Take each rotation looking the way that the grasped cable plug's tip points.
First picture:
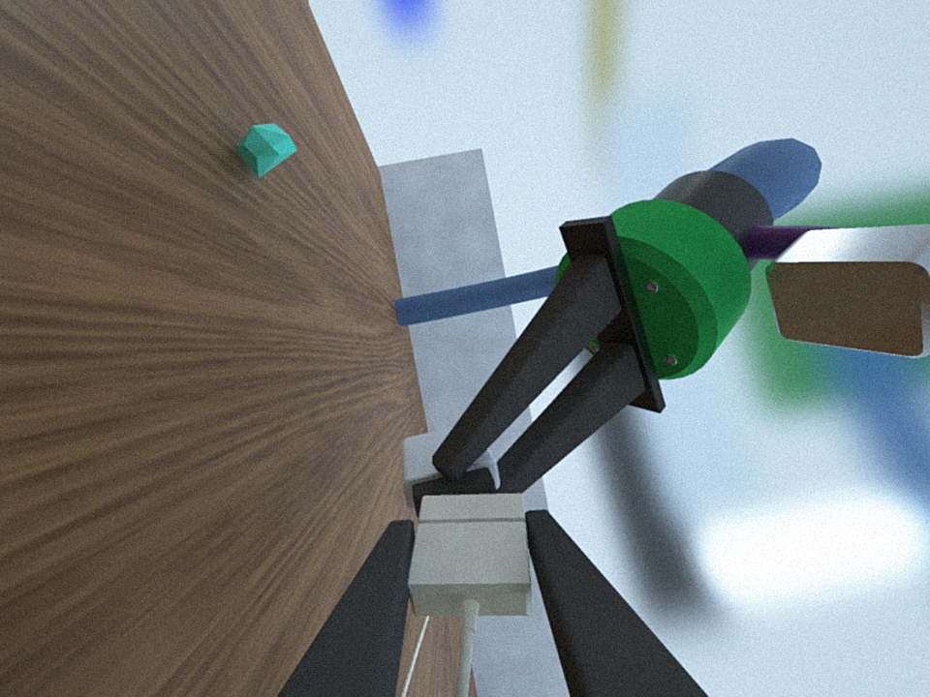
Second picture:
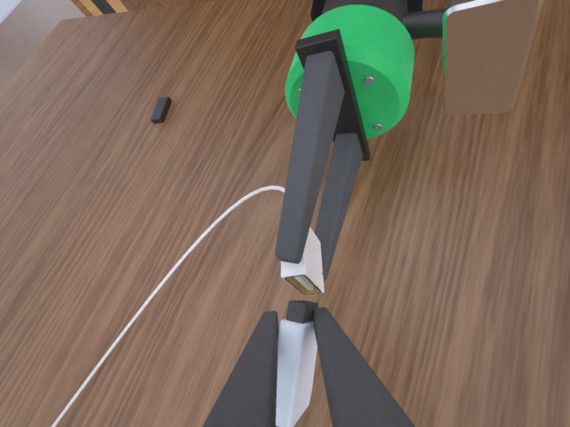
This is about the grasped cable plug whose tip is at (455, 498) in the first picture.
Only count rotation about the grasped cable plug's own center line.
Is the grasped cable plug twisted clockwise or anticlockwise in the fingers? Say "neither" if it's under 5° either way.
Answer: Anticlockwise
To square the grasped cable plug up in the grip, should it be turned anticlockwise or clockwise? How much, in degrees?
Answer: Clockwise, 18°
